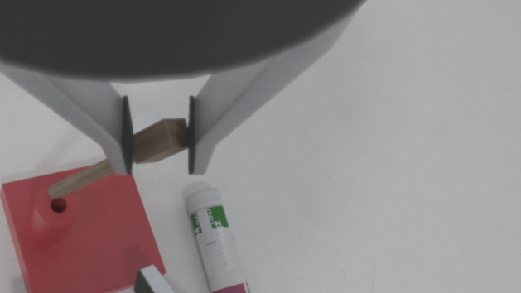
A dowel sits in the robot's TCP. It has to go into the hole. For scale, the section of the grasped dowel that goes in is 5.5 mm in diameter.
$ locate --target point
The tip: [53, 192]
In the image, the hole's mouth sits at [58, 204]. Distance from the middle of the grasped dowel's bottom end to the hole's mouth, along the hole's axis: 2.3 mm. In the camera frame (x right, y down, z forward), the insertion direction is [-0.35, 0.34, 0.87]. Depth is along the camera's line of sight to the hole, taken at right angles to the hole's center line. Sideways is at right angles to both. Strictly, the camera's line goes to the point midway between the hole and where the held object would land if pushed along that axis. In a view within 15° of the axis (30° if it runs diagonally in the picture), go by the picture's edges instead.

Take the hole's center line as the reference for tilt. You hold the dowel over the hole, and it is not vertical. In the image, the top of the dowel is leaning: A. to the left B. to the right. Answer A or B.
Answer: B

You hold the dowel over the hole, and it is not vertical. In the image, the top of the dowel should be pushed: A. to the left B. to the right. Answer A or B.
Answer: A

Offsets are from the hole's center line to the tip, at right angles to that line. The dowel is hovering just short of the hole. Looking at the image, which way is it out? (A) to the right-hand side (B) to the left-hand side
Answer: B

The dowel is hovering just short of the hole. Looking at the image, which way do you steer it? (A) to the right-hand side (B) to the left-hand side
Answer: A

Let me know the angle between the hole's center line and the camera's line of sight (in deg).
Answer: 20°

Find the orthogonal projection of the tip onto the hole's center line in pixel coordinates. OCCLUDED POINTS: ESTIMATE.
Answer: [59, 203]

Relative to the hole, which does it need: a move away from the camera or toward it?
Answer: toward

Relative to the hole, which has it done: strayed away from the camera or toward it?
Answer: away

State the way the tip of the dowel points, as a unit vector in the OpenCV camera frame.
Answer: [-0.67, 0.26, 0.70]

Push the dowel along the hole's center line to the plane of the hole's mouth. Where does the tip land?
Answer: [52, 194]

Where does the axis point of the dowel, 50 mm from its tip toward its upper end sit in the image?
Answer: [132, 154]
